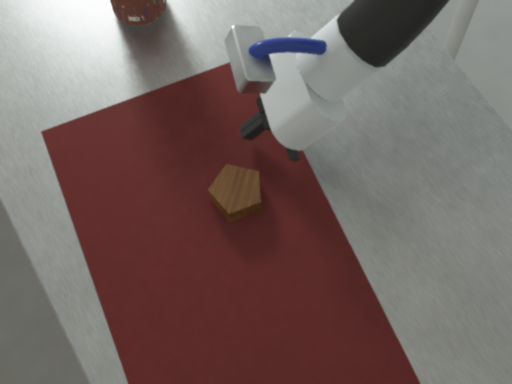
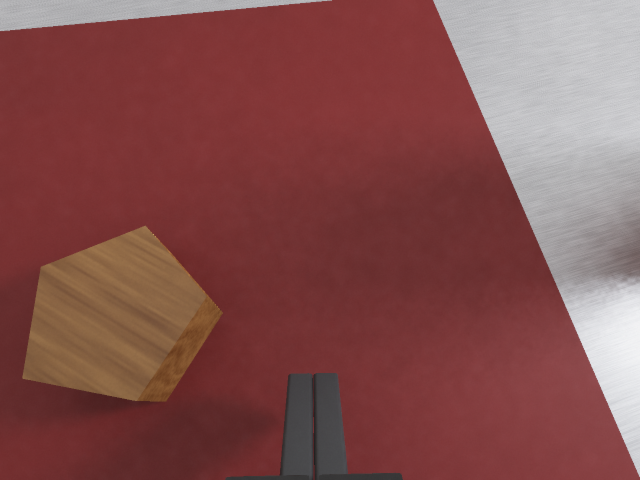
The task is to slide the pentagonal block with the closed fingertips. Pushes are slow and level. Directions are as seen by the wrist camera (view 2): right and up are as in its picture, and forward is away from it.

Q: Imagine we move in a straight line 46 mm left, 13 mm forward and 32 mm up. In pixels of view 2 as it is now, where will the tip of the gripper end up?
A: (185, 284)

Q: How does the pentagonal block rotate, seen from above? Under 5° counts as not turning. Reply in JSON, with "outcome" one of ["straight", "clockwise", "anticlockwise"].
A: {"outcome": "anticlockwise"}

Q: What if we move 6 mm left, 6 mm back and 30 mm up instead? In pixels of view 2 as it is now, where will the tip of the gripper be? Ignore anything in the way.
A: (292, 299)

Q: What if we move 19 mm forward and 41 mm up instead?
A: (314, 259)

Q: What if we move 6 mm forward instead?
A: (313, 383)

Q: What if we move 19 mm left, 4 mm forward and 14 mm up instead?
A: (254, 342)
